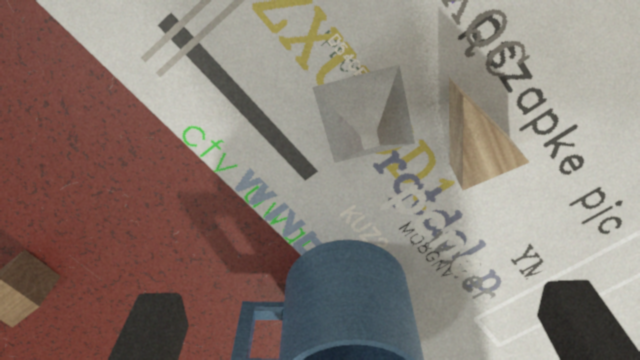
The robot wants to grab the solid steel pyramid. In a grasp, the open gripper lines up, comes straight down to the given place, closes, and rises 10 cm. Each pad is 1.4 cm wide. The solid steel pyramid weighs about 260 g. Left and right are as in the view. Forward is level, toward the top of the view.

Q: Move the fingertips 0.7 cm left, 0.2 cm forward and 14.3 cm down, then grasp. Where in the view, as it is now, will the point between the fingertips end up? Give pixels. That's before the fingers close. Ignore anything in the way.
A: (328, 110)

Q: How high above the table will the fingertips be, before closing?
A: 1.9 cm

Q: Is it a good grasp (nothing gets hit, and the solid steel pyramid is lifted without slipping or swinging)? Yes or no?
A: No
